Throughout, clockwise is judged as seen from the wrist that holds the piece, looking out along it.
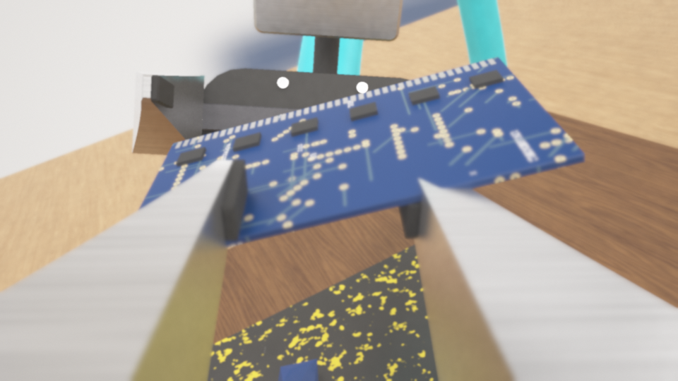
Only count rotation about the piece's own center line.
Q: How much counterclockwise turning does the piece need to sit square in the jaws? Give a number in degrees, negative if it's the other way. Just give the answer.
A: -16
